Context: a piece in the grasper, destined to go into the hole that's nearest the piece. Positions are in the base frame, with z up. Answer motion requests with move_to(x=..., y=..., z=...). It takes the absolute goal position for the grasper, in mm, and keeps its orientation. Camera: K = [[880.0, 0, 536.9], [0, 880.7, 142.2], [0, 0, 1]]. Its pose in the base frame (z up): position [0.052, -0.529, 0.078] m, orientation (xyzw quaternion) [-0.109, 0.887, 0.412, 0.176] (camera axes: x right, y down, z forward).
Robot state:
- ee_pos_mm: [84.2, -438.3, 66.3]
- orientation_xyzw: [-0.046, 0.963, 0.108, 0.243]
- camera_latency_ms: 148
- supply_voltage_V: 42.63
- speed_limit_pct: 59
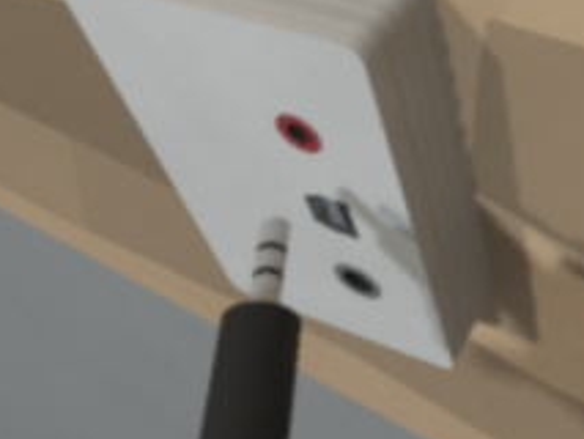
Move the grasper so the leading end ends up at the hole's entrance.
move_to(x=88.2, y=-440.6, z=54.6)
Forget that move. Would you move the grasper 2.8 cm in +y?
move_to(x=84.2, y=-410.3, z=66.3)
